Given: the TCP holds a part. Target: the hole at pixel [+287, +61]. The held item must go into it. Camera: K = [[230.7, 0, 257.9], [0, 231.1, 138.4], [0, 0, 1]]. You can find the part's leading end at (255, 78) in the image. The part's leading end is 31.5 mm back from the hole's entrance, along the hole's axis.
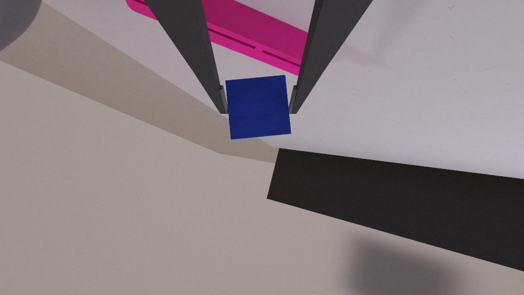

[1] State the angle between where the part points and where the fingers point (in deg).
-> 113°

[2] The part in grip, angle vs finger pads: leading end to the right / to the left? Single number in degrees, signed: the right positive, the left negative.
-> -6

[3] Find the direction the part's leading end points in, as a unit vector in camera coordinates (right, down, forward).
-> [-0.10, -1.00, 0.03]

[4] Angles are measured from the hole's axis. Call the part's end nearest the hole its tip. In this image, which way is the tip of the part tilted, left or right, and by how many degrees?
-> Left, 21 degrees

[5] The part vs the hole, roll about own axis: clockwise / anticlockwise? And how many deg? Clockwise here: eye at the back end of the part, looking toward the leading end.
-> anticlockwise, 13°

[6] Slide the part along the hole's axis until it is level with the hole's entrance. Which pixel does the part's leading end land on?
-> (264, 45)

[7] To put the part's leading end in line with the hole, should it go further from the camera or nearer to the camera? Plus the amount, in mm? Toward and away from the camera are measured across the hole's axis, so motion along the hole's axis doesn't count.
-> further, 13.0 mm

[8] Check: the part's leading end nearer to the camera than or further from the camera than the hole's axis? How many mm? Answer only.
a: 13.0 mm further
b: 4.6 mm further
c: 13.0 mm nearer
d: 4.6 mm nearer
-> c

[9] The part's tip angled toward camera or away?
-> toward

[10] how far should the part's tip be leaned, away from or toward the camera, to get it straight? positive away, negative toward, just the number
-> +11°

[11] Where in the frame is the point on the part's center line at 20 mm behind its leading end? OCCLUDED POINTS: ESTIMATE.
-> (257, 102)
